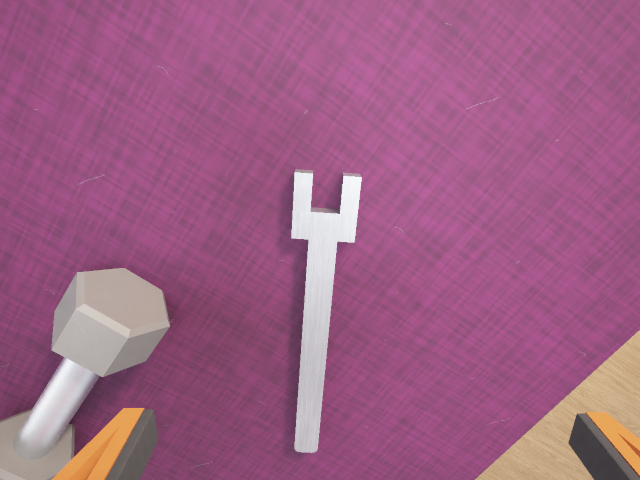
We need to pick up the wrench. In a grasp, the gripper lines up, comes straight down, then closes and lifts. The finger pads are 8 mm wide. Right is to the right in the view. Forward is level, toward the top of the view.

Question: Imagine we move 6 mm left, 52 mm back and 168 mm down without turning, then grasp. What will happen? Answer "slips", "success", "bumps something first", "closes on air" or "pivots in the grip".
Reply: success
